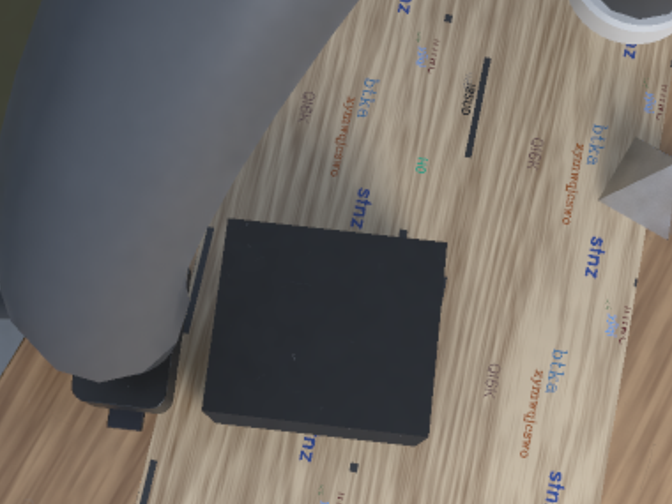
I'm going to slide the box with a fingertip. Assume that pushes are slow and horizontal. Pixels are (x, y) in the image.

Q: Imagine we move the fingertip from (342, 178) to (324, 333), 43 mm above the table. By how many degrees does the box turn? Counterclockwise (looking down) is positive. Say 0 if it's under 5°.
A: 0

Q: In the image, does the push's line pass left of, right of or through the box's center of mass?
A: Through it

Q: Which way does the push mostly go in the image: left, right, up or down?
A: down
